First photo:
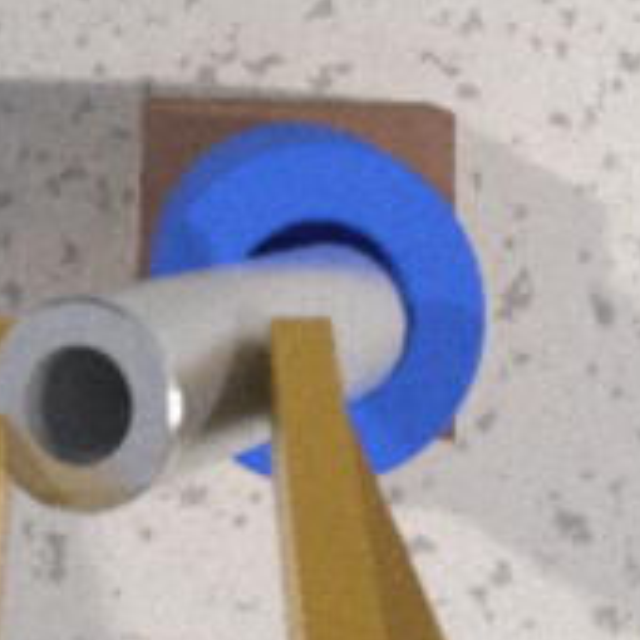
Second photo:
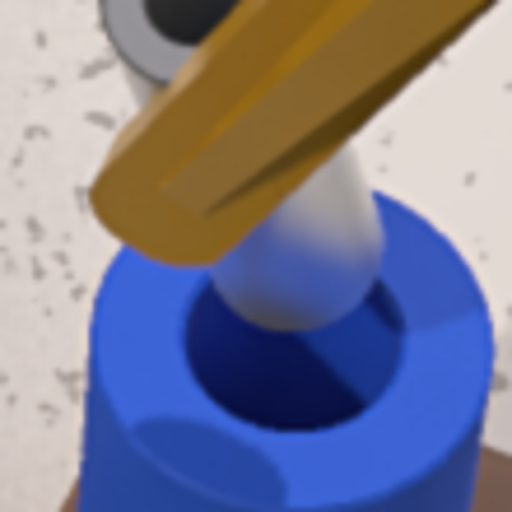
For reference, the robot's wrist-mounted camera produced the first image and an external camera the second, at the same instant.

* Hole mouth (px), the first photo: (319, 312)
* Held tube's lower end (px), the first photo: (330, 323)
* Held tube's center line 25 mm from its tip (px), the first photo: (234, 354)
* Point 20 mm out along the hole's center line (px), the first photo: (339, 348)
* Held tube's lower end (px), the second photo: (294, 245)
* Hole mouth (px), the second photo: (292, 337)
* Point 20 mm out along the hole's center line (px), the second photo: (311, 173)
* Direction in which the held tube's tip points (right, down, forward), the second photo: [0.16, 0.18, 0.97]
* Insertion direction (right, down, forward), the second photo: [-0.01, 0.46, 0.89]
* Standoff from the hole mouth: 11.1 mm
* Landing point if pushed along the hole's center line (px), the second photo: (284, 334)
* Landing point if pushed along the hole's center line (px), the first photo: (319, 305)
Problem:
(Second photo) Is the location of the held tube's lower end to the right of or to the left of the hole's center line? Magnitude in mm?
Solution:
0.5 mm left
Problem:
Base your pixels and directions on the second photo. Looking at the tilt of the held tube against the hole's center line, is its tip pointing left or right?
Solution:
Right
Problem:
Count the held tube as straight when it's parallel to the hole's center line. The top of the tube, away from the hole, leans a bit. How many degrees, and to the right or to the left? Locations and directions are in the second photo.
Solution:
8° to the left
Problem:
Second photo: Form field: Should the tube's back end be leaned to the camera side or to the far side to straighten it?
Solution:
The back end should be leaned 18° to the far side.
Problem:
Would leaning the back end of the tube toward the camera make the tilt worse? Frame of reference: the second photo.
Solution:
Yes
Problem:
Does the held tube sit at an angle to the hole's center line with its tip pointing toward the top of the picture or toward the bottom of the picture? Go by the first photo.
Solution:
Down
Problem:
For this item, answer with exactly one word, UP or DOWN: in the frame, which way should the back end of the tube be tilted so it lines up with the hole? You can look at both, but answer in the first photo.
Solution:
DOWN
